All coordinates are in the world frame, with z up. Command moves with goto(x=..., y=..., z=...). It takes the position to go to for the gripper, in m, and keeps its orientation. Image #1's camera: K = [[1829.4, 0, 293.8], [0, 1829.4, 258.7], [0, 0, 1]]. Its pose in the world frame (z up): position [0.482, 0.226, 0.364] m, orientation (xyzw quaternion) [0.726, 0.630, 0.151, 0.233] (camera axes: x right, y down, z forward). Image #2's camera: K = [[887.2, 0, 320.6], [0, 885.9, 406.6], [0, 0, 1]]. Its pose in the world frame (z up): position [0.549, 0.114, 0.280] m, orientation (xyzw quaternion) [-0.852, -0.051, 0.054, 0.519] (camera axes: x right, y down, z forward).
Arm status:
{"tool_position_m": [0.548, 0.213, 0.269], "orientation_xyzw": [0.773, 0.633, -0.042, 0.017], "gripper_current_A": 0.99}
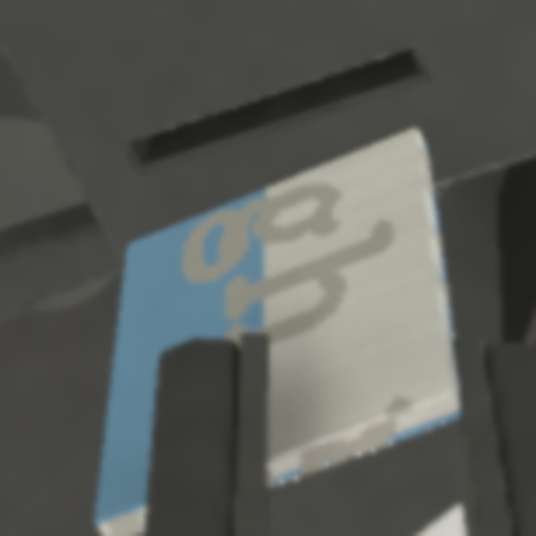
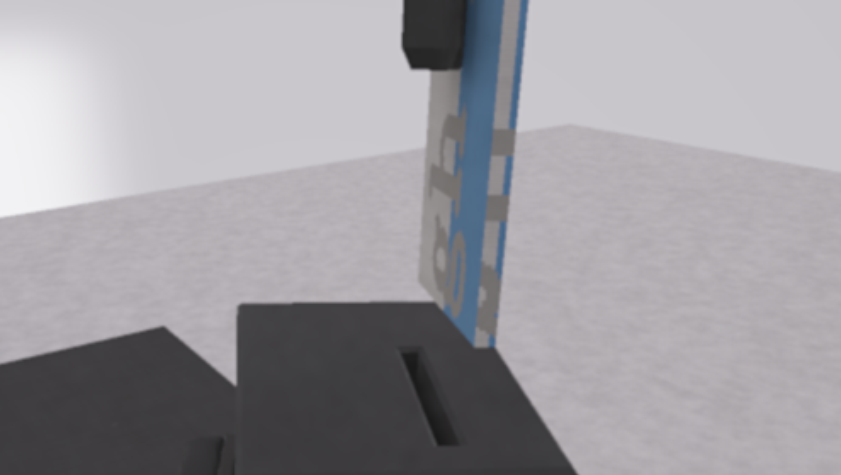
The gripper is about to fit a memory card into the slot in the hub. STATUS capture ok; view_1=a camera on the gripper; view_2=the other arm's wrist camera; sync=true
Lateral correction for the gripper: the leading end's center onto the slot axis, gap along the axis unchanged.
goto(x=0.546, y=0.213, z=0.269)
